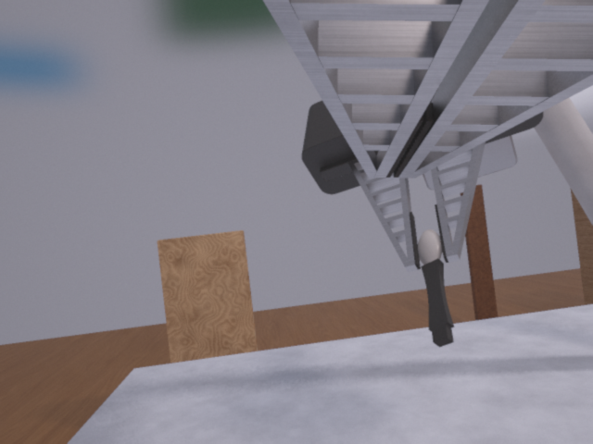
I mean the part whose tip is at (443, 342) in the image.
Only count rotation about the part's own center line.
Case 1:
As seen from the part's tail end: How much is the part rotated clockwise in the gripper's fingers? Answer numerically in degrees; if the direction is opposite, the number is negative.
17
